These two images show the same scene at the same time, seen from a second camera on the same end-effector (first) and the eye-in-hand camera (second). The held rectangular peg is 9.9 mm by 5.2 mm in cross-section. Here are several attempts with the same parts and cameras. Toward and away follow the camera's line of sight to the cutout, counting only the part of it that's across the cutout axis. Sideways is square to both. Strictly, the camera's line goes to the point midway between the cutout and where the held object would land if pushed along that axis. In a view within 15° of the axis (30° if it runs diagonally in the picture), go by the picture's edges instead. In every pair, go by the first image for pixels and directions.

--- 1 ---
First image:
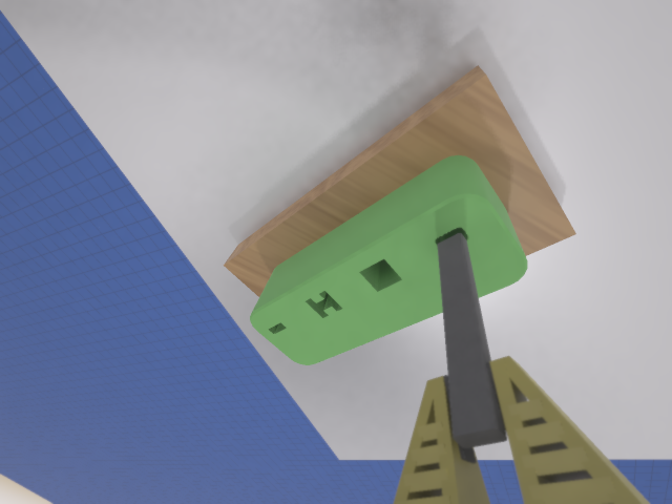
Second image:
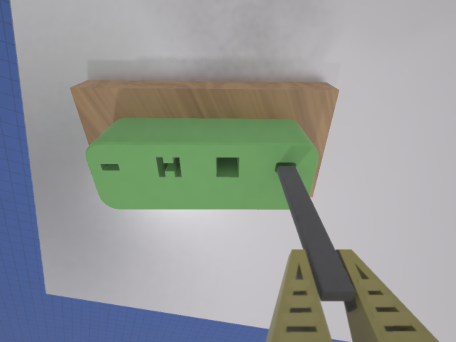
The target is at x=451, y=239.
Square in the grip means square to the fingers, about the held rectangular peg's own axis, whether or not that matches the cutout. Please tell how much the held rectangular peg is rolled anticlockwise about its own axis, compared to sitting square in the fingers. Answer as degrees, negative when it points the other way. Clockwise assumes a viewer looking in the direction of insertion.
0
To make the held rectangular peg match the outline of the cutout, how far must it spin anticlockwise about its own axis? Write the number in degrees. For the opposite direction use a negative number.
0
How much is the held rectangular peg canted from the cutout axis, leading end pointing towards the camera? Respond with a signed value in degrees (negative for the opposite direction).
0
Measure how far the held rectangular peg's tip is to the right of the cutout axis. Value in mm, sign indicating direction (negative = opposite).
0
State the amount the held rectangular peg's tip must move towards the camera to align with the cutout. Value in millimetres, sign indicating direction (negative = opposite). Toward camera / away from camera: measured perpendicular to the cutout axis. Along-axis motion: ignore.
0

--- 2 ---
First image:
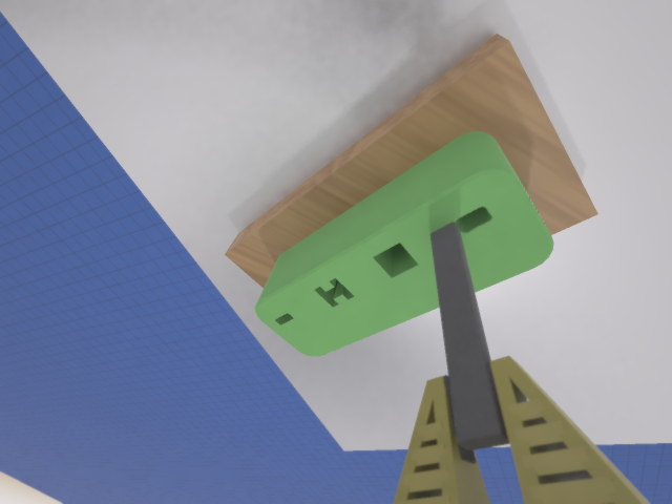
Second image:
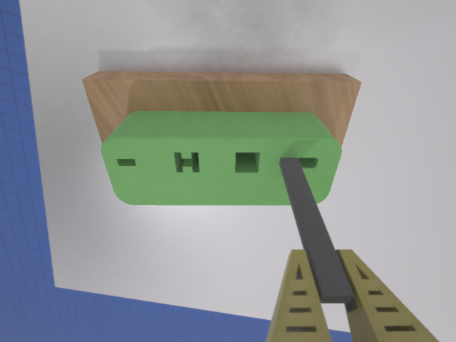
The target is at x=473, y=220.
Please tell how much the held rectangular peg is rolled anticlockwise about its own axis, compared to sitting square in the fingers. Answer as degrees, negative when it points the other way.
0
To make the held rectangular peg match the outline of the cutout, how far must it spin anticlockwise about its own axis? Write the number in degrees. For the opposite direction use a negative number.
0
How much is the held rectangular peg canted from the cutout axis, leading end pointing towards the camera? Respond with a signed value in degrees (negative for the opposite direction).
4
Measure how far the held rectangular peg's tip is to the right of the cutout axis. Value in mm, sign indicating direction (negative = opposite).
-10
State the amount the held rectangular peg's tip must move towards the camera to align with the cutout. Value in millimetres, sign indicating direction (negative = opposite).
2

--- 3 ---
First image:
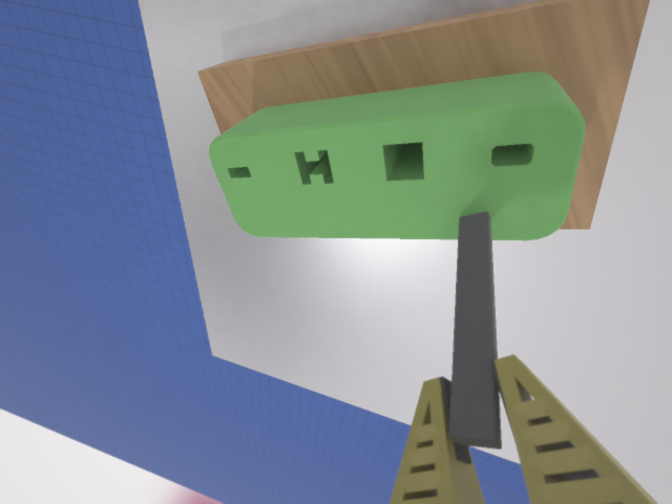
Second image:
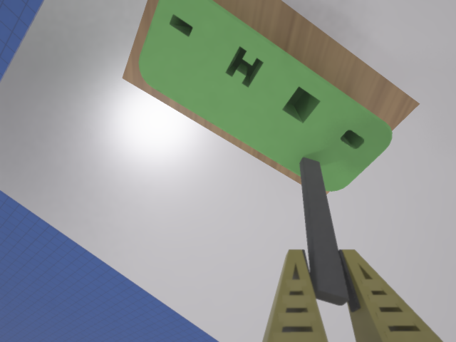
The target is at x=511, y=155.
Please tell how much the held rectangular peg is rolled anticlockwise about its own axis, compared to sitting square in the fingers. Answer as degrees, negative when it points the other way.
-13
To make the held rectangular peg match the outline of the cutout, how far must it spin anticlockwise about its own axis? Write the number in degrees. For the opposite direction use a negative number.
-16
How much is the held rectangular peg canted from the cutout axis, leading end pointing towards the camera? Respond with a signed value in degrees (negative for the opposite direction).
9
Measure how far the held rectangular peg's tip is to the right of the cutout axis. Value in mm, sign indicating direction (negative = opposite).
-12
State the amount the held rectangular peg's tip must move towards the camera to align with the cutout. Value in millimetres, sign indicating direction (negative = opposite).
20
